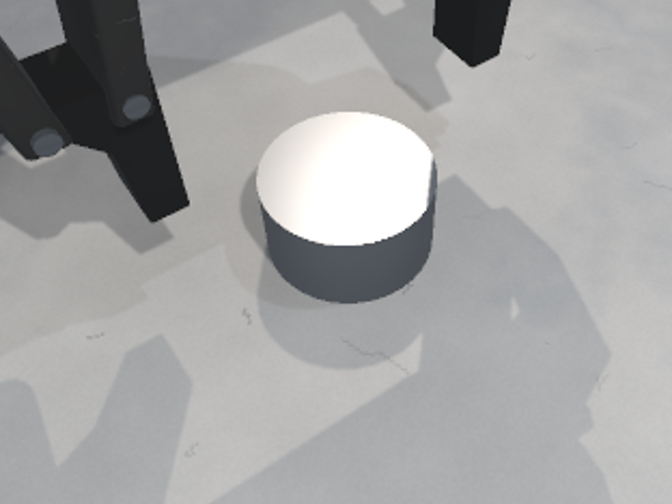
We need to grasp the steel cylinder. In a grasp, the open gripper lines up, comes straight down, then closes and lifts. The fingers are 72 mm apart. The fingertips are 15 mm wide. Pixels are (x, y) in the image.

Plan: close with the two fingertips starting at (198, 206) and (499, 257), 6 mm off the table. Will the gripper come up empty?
No
